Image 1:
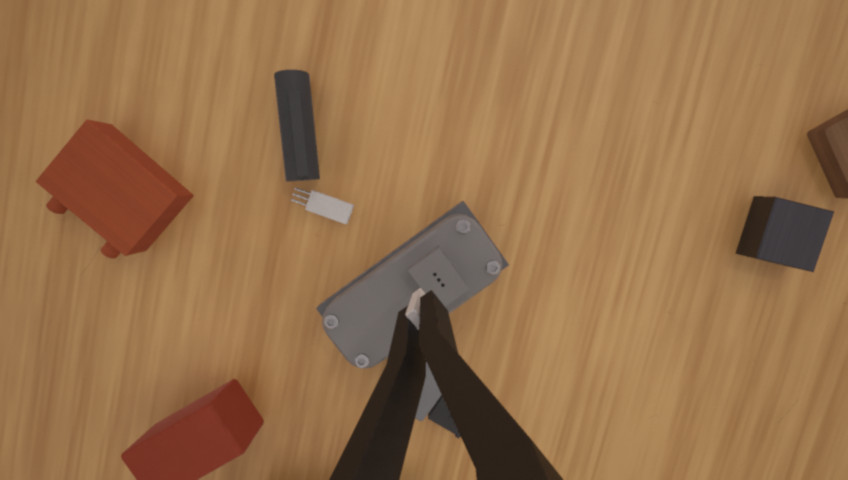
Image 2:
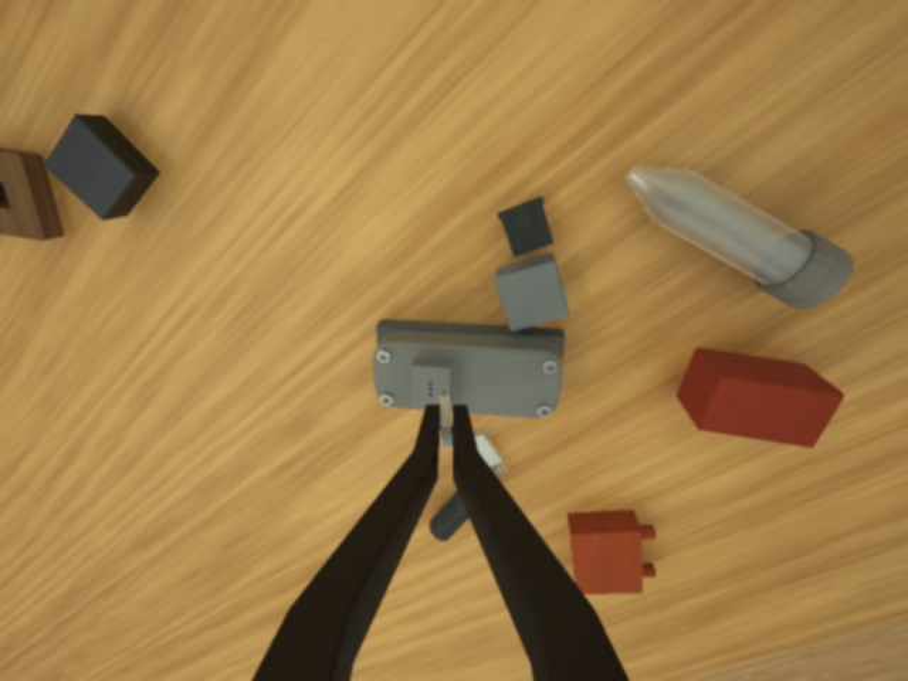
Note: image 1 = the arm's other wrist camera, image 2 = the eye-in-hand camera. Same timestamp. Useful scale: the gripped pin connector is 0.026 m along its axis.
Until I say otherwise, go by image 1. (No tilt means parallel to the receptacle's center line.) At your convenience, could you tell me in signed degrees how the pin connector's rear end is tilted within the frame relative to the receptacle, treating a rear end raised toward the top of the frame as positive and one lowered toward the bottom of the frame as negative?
-7°
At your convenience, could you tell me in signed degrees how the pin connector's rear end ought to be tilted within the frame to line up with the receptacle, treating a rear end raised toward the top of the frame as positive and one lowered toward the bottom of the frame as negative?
+7°
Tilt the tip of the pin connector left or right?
Left
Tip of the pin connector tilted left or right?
Right
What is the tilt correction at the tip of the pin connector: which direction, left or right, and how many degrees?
Left, 6°
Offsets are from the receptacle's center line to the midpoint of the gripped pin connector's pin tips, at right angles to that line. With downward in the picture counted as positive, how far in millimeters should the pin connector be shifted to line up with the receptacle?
-3.5 mm
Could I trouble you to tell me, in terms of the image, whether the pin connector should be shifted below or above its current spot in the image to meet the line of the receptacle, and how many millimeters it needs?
Above, 3.5 mm
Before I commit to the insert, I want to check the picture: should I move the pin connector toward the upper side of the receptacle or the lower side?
Move it toward the upper side in the picture.
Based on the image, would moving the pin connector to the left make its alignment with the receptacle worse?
Yes
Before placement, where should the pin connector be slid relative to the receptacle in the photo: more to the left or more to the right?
It should be slid more to the right.
